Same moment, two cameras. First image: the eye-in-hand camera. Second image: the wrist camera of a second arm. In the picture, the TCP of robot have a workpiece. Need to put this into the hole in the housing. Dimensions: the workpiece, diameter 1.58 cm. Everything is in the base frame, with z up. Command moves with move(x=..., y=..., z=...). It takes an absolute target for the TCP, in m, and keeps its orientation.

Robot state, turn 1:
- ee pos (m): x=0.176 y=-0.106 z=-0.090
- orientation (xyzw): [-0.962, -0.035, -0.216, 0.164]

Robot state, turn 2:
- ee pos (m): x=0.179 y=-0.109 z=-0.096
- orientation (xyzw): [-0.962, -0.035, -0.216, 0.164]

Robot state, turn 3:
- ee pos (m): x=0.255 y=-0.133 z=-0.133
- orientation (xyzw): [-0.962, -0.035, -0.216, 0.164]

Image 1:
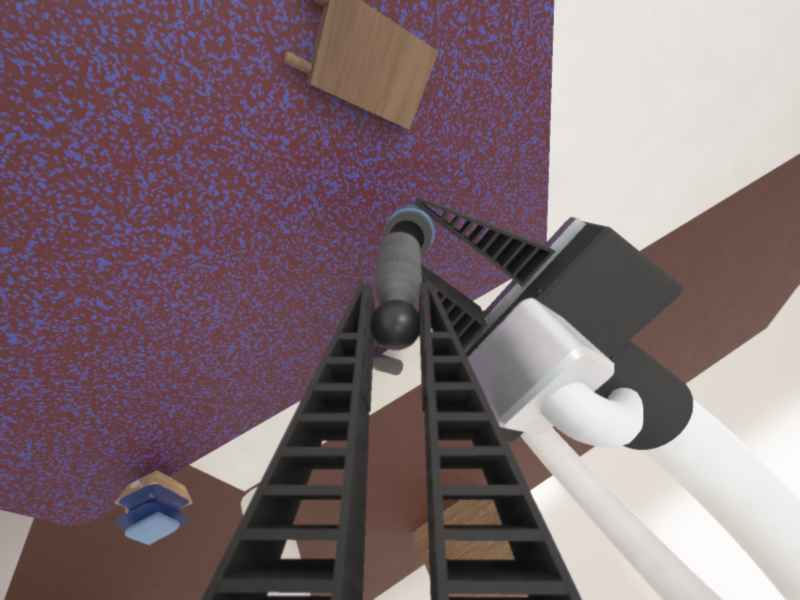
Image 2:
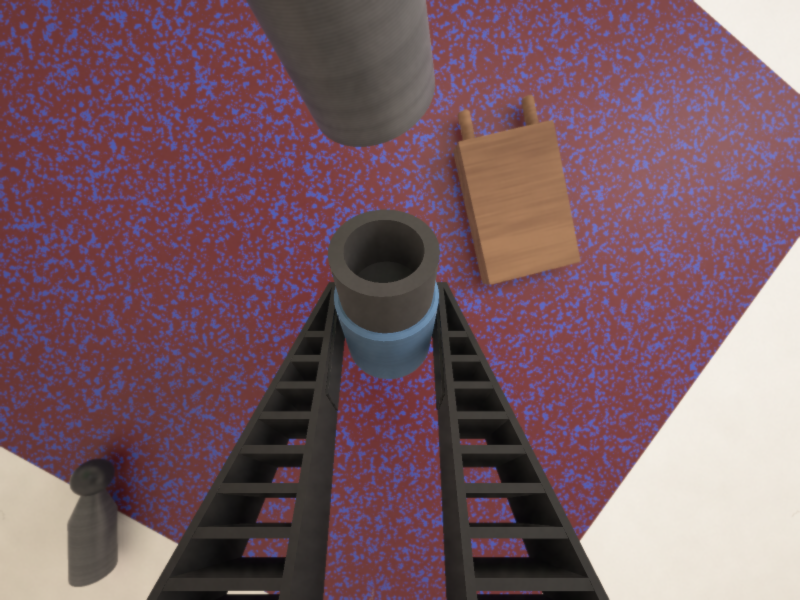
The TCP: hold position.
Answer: move(x=0.255, y=-0.133, z=-0.133)
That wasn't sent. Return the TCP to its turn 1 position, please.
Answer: move(x=0.176, y=-0.106, z=-0.090)
